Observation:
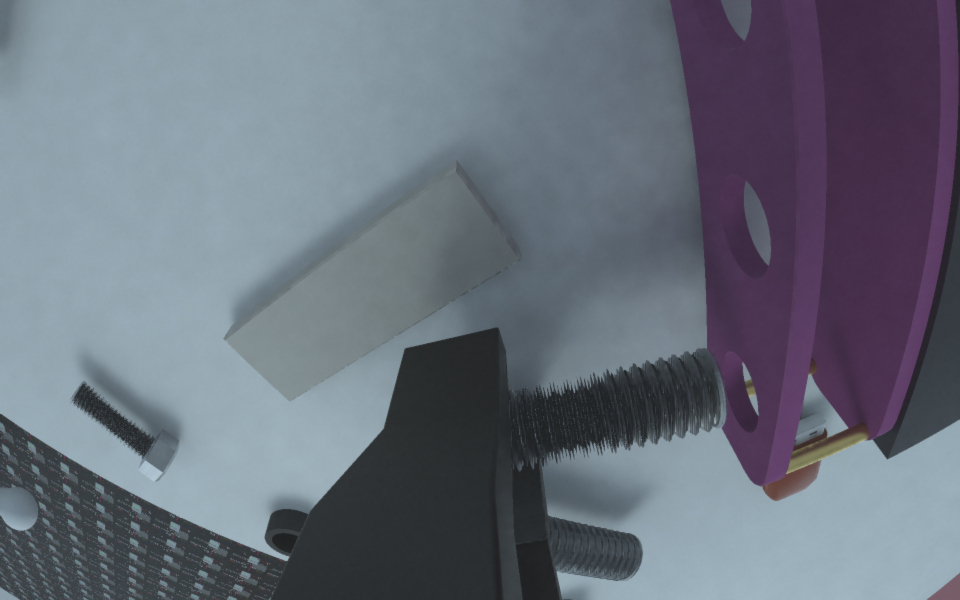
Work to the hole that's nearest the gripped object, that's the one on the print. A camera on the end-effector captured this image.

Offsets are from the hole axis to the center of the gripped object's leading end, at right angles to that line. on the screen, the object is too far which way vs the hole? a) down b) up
b

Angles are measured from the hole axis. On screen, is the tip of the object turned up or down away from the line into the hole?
down

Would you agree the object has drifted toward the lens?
Yes
